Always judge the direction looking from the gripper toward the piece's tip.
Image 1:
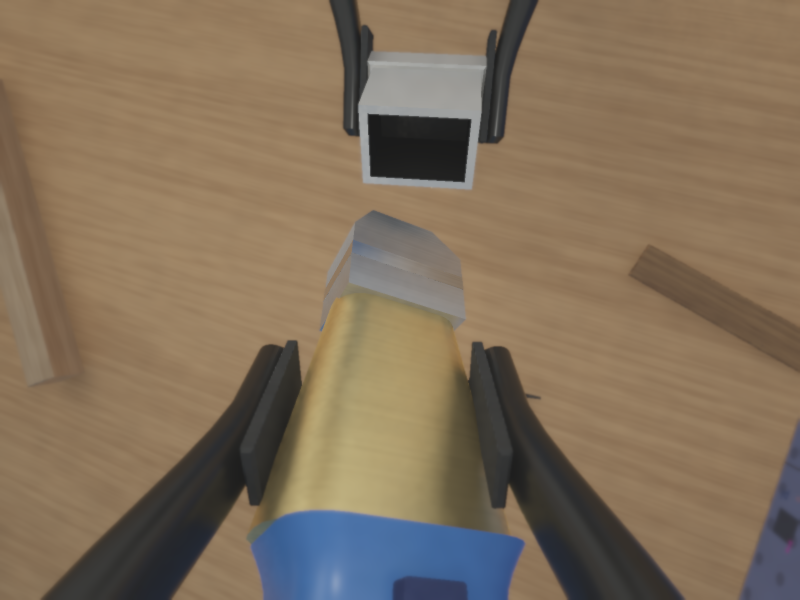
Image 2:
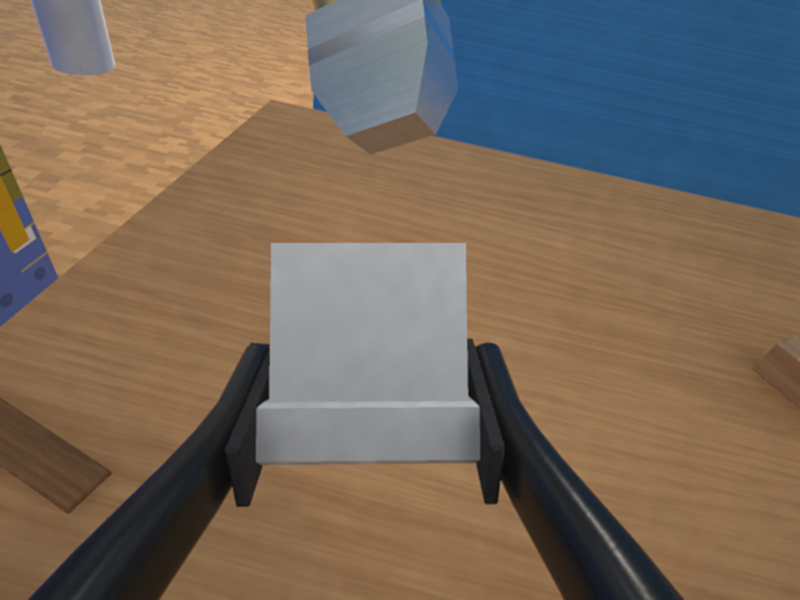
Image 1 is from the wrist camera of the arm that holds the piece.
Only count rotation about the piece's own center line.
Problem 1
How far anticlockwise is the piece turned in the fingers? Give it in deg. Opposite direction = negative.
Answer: -26

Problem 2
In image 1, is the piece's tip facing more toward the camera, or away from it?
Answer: Away

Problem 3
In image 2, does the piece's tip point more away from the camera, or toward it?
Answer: Toward
